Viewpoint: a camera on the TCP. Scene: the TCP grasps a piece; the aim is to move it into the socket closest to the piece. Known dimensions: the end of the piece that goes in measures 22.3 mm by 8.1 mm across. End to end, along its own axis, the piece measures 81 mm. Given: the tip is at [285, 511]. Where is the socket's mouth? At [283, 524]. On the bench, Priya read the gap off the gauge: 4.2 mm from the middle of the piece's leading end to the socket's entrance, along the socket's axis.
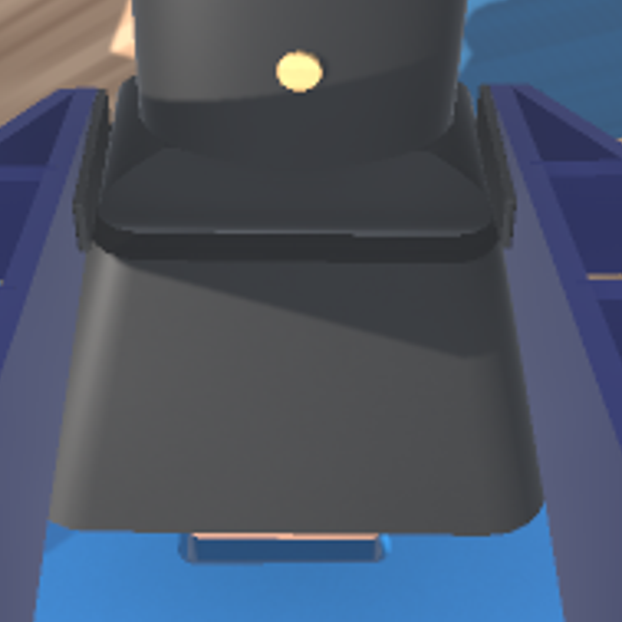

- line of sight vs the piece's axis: 35 degrees
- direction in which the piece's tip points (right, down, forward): [-0.01, 0.77, 0.64]
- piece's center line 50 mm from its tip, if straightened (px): [279, 181]
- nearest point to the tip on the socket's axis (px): [283, 502]
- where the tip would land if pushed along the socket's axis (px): [285, 532]

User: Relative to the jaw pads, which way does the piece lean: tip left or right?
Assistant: left

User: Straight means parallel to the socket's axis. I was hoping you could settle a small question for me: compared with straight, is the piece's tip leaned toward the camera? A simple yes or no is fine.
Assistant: No

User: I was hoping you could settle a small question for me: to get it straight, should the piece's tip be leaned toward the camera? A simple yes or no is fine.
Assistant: Yes

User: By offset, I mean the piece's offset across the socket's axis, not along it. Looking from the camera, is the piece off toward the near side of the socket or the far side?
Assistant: Near side

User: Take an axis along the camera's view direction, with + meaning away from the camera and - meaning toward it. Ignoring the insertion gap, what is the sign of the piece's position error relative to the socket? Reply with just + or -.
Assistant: -

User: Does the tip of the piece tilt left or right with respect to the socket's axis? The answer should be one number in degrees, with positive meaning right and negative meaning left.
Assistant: -2

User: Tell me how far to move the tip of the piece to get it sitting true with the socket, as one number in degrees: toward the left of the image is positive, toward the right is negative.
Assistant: -2°
